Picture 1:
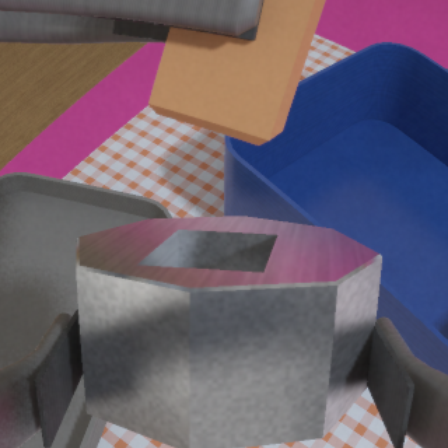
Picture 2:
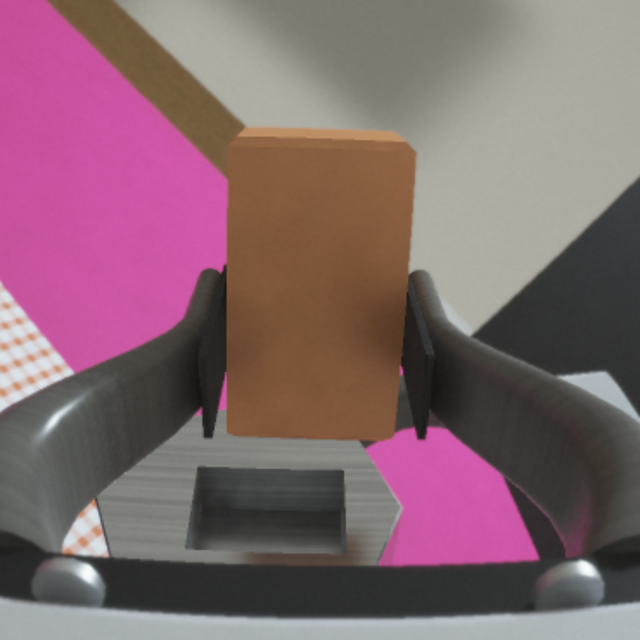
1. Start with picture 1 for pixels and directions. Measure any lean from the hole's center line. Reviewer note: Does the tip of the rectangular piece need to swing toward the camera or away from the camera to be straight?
The tip needs to swing 4° toward the camera.
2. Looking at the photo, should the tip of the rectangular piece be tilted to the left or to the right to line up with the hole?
To the right.
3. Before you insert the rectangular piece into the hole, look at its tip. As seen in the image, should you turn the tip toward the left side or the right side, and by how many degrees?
The right side, 16 degrees
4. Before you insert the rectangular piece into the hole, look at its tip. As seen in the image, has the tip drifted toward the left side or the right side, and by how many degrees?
The left side, 16 degrees
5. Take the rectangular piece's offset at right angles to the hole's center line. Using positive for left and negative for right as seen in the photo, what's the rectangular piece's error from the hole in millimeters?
-1 mm
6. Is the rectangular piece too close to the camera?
Yes.
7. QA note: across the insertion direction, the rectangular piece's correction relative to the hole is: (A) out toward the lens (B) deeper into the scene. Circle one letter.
B
